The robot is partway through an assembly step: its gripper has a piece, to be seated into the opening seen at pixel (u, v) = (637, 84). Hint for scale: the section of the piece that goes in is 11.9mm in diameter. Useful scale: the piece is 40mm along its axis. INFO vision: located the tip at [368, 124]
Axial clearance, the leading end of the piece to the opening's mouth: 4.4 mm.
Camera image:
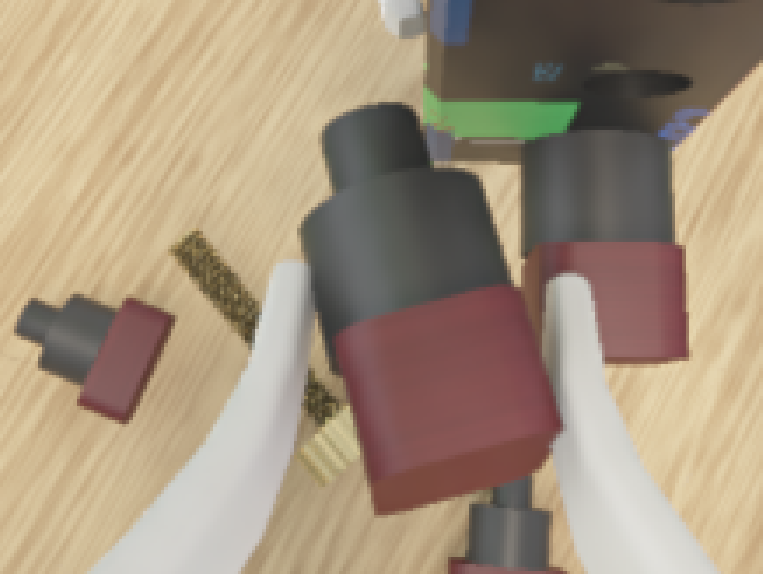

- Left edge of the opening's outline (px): [582, 84]
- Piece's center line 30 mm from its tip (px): [437, 380]
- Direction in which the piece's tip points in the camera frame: [-0.26, -0.86, 0.45]
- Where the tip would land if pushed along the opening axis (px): [369, 87]
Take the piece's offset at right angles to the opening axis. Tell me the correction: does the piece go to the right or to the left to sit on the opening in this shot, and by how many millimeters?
To the right, 30.8 millimeters
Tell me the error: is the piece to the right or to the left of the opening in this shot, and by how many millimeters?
To the left, 30.8 millimeters
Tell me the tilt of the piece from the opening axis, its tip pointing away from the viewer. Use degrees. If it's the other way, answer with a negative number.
9
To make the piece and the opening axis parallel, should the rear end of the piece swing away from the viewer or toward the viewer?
Away
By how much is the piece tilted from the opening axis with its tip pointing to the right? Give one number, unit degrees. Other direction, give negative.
-17
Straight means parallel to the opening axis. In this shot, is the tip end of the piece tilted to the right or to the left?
It's tilted to the left.
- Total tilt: 19°
